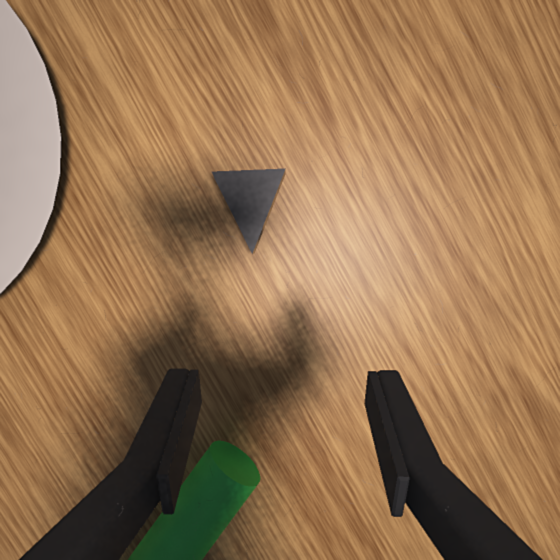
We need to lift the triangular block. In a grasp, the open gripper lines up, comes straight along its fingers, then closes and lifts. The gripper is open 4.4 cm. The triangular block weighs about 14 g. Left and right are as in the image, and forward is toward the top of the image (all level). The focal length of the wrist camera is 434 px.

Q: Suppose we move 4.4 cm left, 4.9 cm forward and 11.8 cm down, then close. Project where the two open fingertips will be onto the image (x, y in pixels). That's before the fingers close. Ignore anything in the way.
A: (159, 220) and (242, 220)

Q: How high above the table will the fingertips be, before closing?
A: 1.2 cm

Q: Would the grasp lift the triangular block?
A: No.
